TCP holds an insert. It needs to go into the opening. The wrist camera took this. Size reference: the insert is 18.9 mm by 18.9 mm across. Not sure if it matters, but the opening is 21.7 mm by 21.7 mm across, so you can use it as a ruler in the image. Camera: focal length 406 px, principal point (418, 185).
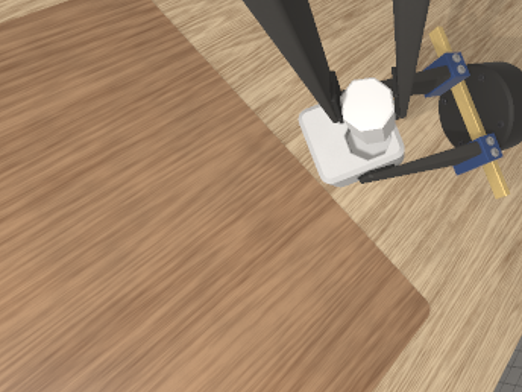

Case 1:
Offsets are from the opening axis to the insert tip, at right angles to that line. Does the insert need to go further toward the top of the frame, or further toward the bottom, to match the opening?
Further toward the bottom
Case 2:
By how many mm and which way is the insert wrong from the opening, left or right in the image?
4.1 mm right
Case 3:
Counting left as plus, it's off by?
-4.1 mm
